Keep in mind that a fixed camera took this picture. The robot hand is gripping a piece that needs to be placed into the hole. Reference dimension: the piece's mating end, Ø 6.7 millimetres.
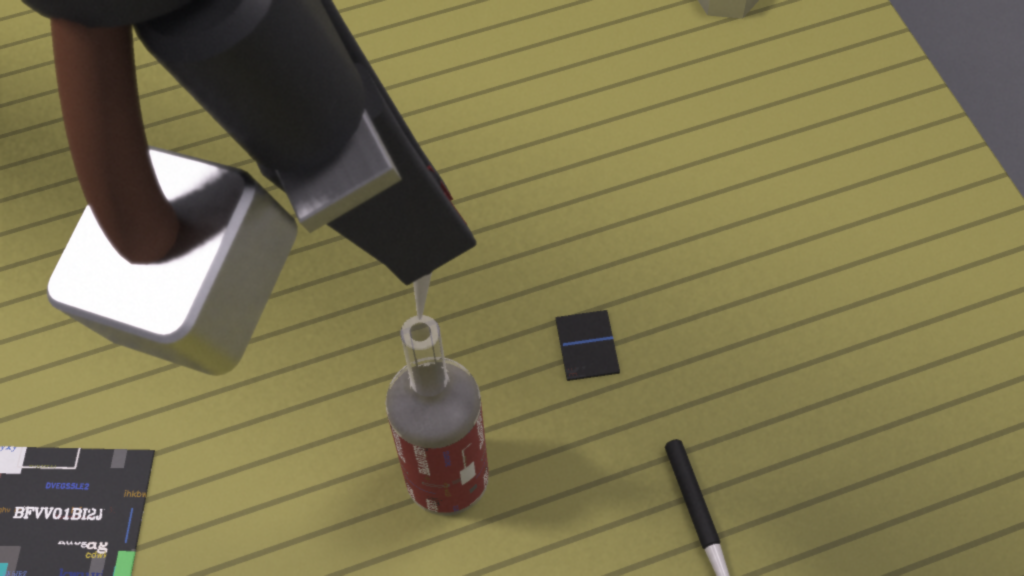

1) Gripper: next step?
Swing the piece's rear end 6° to the left and 4° further from the camera, pivoting on its lower end. Move the piece 1 mm to the left and 1 mm further from the camera. Then push it straight in.
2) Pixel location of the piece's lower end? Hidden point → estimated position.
(419, 318)
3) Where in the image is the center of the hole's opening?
(420, 331)
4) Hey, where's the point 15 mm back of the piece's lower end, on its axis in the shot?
(420, 297)
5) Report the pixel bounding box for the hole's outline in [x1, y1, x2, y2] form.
[409, 322, 430, 341]
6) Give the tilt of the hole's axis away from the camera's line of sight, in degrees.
28
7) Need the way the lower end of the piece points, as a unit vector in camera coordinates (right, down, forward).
[-0.09, 0.46, 0.89]
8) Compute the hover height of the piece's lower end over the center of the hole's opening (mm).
12
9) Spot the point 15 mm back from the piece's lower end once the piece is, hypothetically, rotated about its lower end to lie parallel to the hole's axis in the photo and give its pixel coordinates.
(415, 295)
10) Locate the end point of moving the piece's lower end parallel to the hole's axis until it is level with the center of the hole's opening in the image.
(422, 334)
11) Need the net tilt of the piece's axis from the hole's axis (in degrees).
7
